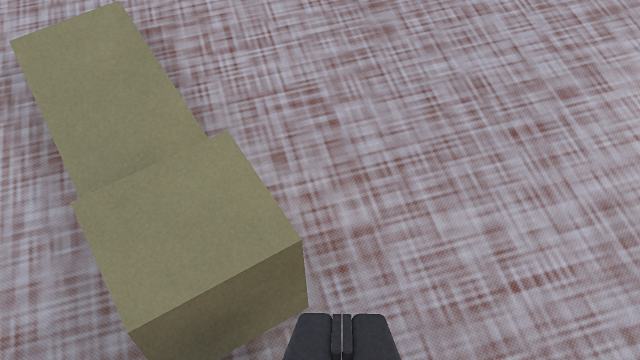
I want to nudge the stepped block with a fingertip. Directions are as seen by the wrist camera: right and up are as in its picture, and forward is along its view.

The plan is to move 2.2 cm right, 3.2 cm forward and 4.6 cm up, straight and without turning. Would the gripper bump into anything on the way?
No.
